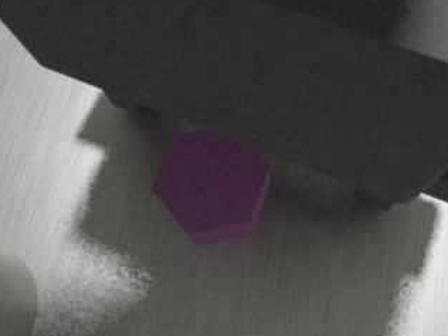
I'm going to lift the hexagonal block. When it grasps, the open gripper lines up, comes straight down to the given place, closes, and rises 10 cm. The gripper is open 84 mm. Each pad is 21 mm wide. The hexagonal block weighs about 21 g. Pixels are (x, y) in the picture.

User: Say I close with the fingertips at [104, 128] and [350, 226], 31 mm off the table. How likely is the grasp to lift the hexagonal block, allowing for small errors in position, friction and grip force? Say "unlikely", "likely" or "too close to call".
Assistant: unlikely
